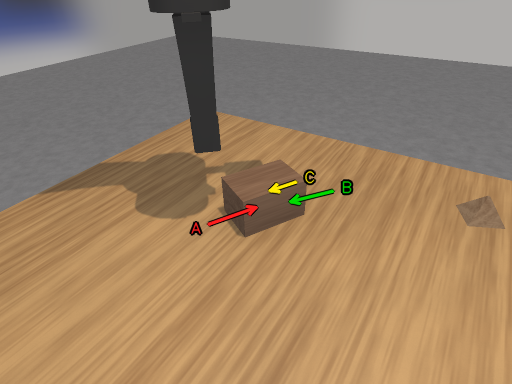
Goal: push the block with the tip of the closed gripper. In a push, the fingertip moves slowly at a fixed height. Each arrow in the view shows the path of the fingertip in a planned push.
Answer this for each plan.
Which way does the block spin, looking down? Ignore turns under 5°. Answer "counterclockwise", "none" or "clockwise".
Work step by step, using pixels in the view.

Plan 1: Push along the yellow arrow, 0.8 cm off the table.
Center of mass: (263, 196)
Path: (295, 182) to (270, 190)
Looking along the push, its line passes 2.0 cm right of the center of mass.
Pushing on the right turns it counterclockwise.
Answer: counterclockwise
